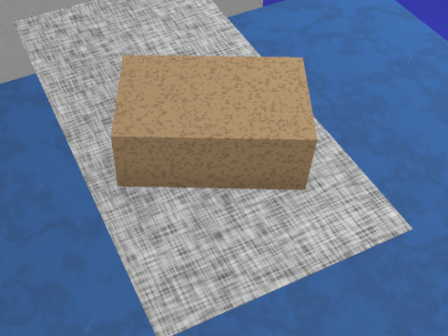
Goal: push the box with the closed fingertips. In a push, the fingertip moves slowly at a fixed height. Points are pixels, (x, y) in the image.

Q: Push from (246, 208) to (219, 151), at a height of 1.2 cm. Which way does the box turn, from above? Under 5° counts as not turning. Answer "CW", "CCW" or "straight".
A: straight

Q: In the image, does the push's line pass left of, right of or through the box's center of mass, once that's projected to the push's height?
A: Through it

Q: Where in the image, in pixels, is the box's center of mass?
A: (211, 120)

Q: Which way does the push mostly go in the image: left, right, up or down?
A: up
